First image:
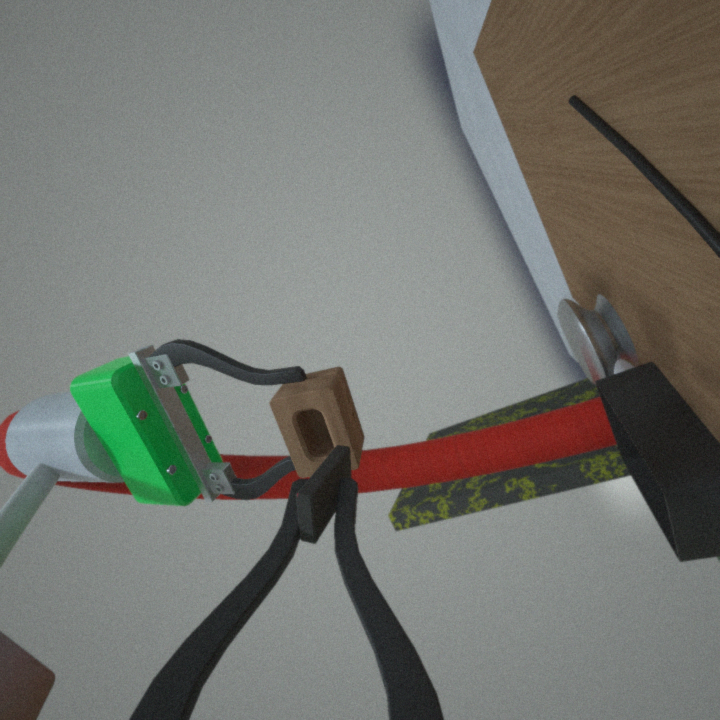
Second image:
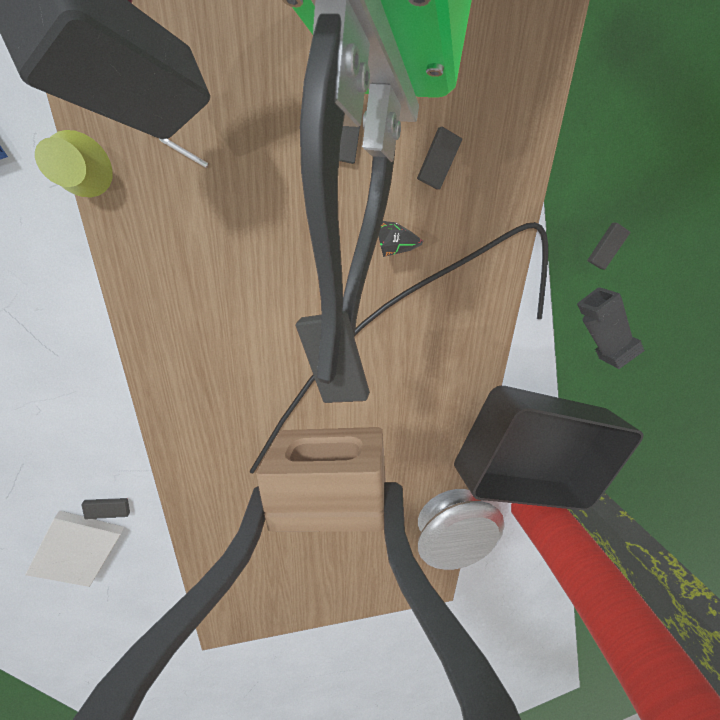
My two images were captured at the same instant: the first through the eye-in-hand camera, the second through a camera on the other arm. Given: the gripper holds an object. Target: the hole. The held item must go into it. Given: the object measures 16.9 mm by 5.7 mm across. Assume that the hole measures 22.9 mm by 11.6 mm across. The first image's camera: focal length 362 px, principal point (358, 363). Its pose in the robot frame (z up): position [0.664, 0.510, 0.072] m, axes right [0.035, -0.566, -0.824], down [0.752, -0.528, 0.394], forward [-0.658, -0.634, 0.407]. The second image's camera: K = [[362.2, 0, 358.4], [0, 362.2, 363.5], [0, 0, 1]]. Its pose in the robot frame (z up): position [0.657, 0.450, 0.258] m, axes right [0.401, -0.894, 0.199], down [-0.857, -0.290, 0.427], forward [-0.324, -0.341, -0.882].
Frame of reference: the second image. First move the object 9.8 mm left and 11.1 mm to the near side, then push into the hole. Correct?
Not yet. Tilt the object's back end 11° right and 9° to the far side, pivoting on its leading end. Turn it 12° counterclockwise, as seen from its back end. Then make that move, and slide it straight in.

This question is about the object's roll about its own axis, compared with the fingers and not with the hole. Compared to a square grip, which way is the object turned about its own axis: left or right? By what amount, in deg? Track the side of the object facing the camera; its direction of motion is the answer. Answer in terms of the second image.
left, 1°

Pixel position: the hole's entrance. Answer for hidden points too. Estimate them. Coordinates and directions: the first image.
(314, 435)

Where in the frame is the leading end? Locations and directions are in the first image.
(344, 465)

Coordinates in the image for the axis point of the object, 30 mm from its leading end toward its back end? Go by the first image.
(308, 515)

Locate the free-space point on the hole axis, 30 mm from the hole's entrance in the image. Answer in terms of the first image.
(293, 485)

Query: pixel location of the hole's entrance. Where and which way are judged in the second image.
(324, 448)

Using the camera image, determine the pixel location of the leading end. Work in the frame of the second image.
(346, 398)

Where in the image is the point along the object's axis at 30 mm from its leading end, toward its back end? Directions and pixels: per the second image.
(322, 323)

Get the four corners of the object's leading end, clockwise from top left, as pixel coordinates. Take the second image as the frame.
(328, 395), (368, 393), (365, 401), (325, 403)

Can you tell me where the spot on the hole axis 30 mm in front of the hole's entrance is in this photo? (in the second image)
(313, 365)

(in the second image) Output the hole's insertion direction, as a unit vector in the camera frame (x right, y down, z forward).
[0.08, 0.94, 0.33]

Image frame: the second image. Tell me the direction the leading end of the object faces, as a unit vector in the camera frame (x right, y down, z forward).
[0.24, 0.85, 0.47]

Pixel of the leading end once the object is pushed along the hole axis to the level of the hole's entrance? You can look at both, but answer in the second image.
(349, 428)

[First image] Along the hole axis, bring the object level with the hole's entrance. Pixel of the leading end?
(349, 446)
